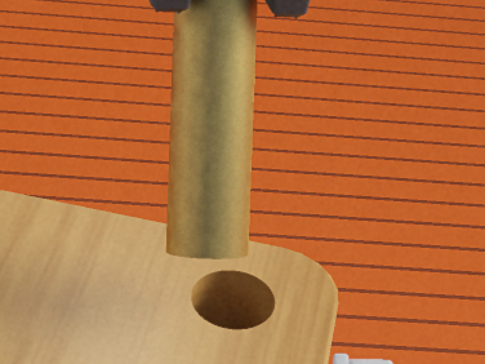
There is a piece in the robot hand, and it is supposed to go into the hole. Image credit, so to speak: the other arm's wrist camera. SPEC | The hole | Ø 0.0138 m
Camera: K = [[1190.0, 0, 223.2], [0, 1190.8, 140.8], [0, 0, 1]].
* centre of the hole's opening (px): [233, 299]
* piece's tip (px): [207, 252]
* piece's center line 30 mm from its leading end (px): [213, 59]
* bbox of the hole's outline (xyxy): [191, 270, 275, 329]
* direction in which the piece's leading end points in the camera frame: [-0.04, 1.00, 0.05]
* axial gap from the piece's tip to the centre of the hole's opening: 11 mm
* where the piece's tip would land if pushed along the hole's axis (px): [200, 305]
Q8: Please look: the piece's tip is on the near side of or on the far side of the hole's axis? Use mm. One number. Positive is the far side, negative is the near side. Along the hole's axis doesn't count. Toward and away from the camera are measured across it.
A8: -2
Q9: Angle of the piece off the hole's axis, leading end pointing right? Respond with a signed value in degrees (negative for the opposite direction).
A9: 5
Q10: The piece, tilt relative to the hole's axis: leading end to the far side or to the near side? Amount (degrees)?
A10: near side, 33 degrees
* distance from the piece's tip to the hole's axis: 6 mm
